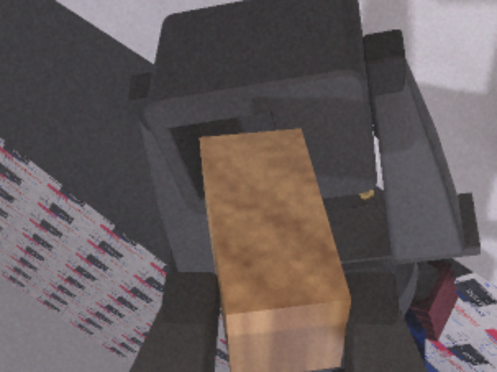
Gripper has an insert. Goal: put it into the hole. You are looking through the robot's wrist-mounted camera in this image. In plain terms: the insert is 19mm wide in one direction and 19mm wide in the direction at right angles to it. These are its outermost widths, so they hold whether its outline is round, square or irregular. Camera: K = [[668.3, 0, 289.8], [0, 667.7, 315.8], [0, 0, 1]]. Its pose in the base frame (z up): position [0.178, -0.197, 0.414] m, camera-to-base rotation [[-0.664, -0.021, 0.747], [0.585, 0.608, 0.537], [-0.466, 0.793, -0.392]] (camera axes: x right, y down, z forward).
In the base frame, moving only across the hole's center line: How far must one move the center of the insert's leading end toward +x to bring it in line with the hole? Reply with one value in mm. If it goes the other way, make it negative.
8.8

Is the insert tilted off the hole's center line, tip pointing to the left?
yes

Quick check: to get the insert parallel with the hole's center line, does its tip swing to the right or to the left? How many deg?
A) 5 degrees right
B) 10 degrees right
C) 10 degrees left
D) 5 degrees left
B

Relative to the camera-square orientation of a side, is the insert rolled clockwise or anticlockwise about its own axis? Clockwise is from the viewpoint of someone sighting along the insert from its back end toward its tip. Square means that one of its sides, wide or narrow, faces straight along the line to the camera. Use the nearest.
clockwise

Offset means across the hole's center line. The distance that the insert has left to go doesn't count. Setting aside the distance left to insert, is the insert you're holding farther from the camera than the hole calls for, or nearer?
Nearer

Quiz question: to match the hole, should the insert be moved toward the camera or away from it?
Away from it

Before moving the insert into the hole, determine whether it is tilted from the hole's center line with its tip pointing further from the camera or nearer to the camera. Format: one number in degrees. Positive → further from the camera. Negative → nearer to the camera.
3

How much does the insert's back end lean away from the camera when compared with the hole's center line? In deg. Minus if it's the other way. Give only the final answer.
-3

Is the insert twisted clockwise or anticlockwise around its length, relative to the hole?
clockwise

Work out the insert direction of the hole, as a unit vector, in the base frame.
[0.43, -0.20, -0.88]

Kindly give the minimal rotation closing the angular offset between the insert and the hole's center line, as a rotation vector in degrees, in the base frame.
[5, 10, 0]

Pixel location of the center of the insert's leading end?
(251, 172)

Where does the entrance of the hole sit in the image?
(232, 160)

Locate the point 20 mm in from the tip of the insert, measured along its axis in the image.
(267, 246)

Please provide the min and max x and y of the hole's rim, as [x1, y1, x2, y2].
[168, 113, 291, 201]

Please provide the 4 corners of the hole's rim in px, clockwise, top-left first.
(168, 129), (270, 113), (291, 188), (200, 201)

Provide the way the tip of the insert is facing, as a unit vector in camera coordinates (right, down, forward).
[-0.18, -0.79, 0.58]

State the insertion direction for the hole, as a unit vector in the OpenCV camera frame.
[0.01, -0.83, 0.56]

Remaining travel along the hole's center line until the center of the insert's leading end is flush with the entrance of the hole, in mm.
13.0 mm

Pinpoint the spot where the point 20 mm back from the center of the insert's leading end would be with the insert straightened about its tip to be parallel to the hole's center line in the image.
(247, 251)

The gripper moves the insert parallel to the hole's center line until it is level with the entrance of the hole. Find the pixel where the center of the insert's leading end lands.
(254, 127)
